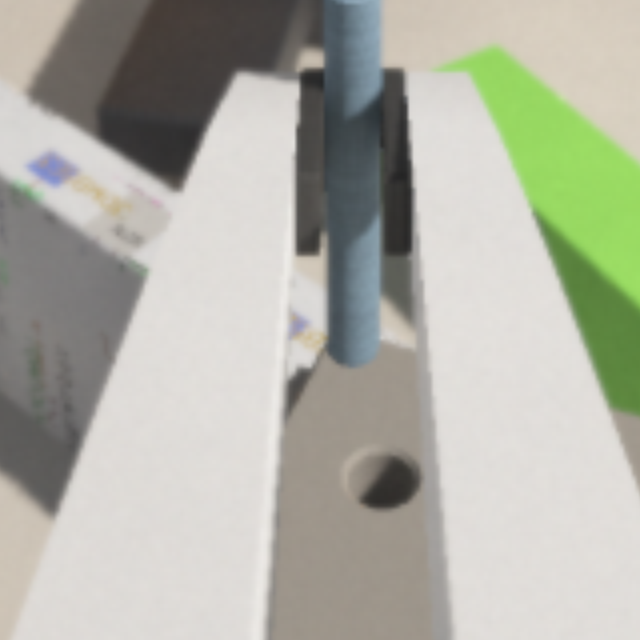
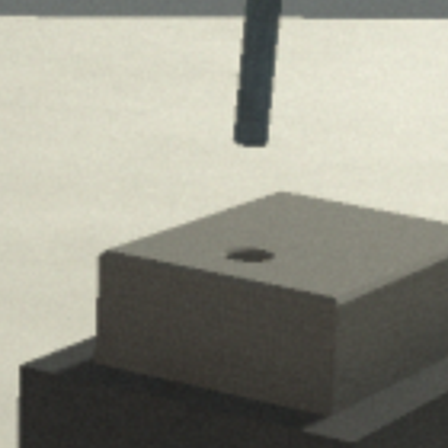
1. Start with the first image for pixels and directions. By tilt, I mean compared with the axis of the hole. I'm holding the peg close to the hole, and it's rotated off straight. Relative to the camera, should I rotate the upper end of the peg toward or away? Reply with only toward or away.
away
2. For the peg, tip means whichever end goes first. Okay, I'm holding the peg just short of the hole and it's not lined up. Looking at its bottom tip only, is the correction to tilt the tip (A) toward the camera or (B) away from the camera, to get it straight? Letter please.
A
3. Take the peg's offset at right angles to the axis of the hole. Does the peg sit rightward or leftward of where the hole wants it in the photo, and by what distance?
Leftward, 3 mm
